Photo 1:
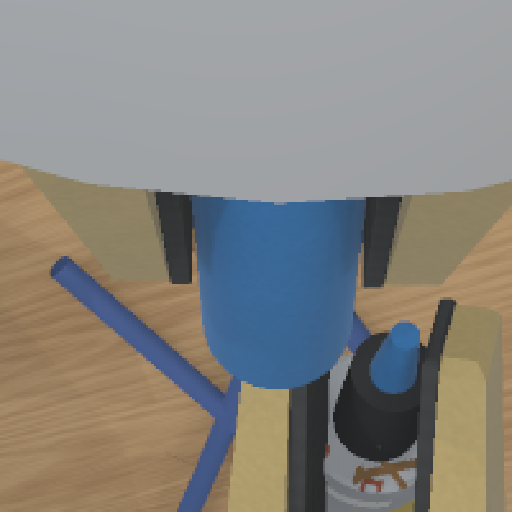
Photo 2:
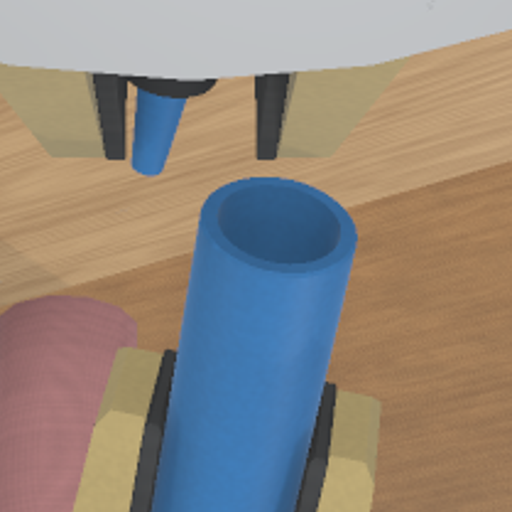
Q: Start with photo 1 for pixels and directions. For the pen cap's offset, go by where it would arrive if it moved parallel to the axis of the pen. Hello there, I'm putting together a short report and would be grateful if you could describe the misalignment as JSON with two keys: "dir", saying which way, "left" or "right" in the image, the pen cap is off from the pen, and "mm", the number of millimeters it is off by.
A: {"dir": "left", "mm": 12}
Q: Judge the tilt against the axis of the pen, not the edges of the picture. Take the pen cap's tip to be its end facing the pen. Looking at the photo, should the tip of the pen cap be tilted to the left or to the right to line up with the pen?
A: To the left.
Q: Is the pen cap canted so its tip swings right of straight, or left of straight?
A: Right
